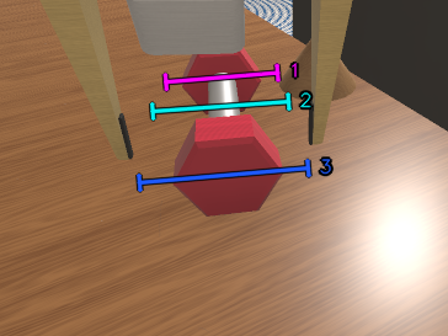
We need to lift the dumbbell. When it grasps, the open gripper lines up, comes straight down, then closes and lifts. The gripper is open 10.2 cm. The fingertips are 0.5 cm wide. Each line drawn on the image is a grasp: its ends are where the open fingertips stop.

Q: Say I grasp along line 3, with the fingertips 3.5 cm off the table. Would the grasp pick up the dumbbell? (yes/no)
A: no
